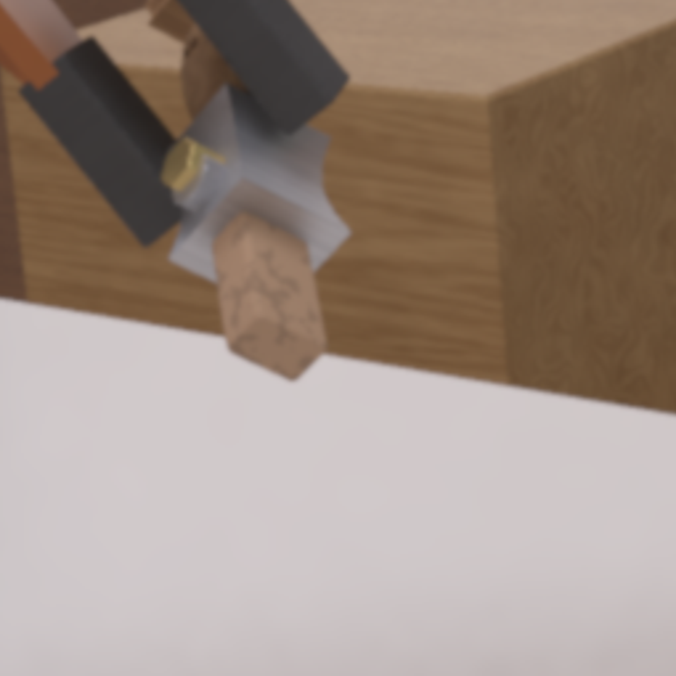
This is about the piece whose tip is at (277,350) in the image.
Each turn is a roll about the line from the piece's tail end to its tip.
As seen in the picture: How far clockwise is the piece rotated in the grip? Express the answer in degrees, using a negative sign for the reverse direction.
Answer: -16
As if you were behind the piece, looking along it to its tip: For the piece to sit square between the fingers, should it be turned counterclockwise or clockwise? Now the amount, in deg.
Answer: counterclockwise, 16°
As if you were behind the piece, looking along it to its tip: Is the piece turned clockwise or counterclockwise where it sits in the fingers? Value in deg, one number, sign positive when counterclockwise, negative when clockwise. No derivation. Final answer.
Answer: -16
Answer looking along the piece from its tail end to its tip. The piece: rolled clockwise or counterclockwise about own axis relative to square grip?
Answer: clockwise
